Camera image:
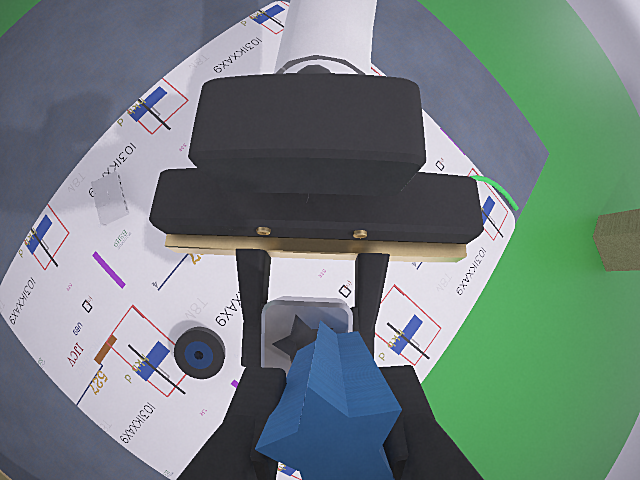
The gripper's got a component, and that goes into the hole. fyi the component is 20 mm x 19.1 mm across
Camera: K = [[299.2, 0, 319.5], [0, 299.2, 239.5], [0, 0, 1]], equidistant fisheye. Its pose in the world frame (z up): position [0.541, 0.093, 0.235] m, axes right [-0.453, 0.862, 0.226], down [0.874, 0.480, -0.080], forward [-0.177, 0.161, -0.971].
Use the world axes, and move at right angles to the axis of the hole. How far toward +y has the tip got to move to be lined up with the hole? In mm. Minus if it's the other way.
-7.5

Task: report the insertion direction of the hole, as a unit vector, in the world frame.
[-0.08, 0.24, -0.97]

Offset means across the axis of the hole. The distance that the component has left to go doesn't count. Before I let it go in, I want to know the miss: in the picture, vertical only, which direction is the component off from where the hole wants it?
Down

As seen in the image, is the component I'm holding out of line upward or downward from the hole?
downward

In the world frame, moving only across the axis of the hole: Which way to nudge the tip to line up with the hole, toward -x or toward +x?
+x

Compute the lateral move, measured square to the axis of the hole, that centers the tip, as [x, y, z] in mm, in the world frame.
[3.0, -7.5, -2.1]

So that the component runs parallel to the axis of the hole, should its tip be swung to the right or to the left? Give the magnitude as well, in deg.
0°

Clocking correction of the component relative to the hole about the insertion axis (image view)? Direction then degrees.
CW 3 deg

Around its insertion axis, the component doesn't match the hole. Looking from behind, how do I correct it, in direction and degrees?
Clockwise by 3°

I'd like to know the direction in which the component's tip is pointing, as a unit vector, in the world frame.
[-0.08, 0.24, -0.97]

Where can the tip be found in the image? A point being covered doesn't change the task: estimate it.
(330, 350)

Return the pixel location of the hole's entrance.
(305, 346)

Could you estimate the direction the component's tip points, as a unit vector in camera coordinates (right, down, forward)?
[0.03, 0.12, 0.99]

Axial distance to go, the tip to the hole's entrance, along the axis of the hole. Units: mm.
Can't tell exactly when looking along the axis: roughly 0 to 9 mm. A side view would help.

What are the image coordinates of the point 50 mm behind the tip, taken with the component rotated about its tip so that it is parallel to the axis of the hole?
(333, 426)

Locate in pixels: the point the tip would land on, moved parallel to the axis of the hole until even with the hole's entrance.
(330, 348)
